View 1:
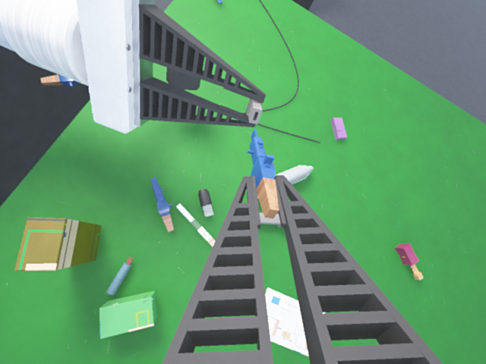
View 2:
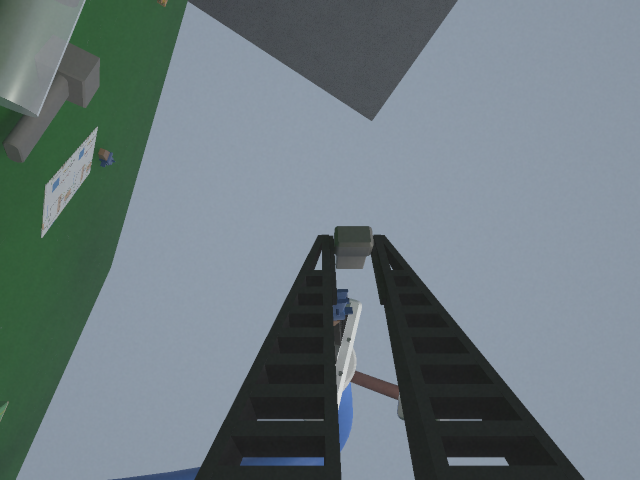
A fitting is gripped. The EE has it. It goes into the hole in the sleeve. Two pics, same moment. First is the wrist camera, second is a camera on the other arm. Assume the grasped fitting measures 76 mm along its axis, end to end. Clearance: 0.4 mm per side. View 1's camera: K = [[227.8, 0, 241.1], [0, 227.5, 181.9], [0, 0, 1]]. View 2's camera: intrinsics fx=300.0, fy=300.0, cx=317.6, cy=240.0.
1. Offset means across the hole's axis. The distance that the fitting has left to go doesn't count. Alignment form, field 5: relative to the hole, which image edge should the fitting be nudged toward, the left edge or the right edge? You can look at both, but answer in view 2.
Right edge
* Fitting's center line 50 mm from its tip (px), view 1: (263, 179)
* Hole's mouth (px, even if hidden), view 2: (349, 261)
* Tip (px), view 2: (341, 290)
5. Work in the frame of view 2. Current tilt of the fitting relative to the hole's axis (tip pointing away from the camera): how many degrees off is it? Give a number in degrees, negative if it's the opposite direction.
-4
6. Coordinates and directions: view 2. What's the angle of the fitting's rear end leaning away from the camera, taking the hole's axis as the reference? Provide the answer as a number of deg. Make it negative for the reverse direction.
4
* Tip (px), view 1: (253, 133)
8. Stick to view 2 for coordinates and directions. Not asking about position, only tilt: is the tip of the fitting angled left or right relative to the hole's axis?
Right
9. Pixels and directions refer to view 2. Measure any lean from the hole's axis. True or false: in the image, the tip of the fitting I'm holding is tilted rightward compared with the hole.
True
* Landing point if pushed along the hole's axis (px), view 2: (345, 268)
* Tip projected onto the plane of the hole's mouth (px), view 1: (251, 117)
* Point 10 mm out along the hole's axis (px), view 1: (256, 121)
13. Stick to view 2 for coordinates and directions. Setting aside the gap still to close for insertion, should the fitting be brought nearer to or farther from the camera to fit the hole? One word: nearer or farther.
farther
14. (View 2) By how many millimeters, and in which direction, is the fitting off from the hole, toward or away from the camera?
3.7 mm toward the camera
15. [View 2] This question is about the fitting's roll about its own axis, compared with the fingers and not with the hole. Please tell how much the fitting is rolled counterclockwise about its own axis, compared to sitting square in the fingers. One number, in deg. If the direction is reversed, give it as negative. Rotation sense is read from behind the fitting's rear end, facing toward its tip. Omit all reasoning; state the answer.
-20
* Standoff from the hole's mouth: 27.2 mm
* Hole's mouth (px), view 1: (255, 116)
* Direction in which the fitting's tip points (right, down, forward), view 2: [0.05, -0.48, -0.88]
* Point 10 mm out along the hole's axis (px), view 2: (347, 271)
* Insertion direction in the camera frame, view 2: [0.00, -0.54, -0.84]
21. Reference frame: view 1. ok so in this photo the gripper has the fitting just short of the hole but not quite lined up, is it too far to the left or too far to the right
too far to the left
